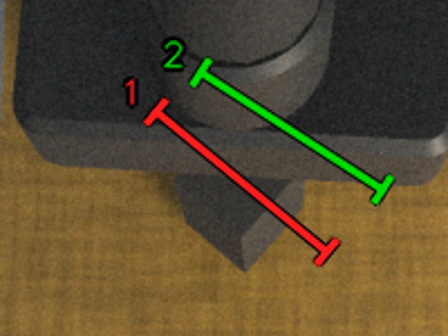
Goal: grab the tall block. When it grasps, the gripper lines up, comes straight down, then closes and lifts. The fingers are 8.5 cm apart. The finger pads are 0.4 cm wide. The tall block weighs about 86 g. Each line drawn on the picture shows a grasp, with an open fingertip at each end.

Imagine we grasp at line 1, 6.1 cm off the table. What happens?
It's held firmly, and lifts cleanly.
